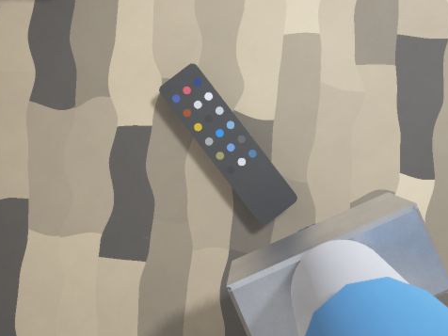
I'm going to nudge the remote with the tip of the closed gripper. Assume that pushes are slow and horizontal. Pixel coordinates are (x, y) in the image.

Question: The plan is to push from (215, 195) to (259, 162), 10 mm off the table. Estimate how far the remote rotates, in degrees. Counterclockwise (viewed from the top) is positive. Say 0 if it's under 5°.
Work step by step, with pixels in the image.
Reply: In the image, it goes mostly right.
The center of mass is at (228, 143).
The push's line passes below the center of mass.
Pushing right, below the center of mass, turns it counterclockwise.
Answer: 29
